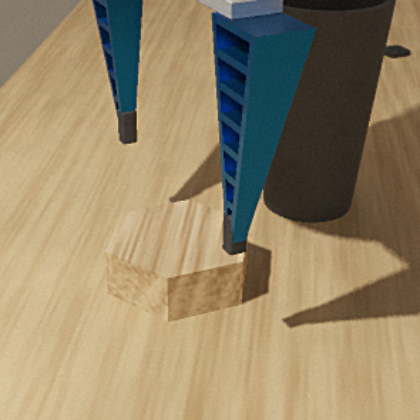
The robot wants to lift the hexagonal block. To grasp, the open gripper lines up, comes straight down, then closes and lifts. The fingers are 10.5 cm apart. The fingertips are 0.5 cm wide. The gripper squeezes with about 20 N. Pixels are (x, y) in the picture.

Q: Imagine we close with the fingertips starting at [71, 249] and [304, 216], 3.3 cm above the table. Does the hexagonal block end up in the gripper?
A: No.
